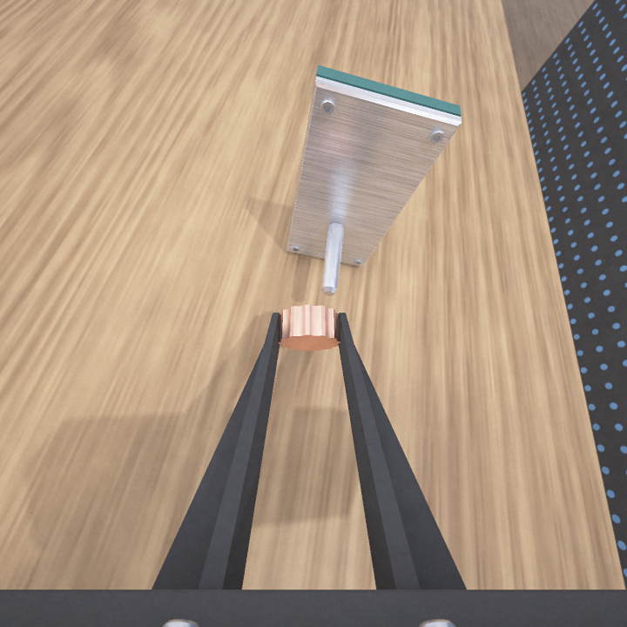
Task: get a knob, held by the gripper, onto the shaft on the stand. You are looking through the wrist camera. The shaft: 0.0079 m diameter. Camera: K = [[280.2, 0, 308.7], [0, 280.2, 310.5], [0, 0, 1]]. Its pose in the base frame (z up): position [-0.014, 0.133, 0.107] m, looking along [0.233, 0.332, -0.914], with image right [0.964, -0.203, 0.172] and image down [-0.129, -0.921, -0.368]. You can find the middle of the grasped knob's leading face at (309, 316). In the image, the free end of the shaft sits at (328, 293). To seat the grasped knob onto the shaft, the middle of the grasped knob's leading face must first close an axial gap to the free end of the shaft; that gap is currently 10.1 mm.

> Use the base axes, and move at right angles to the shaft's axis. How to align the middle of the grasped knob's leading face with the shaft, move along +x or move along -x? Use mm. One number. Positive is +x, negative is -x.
6.3

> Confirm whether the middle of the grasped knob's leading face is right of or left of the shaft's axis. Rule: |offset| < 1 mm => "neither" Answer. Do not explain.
left

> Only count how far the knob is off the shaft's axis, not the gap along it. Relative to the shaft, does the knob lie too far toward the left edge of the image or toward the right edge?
It lies too far toward the left edge.

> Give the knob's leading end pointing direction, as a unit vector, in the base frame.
[0.21, 0.98, 0.01]

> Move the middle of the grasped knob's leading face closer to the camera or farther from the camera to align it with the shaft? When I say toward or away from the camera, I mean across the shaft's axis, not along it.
closer

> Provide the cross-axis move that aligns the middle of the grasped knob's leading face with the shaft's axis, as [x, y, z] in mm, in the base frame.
[6.3, -2.2, 6.7]

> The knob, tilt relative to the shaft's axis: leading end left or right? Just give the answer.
left

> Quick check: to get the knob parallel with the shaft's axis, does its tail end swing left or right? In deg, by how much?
left, 7°
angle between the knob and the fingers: 40°
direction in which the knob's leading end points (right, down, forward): [0.00, -0.93, 0.37]
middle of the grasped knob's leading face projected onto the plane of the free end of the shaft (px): (312, 297)
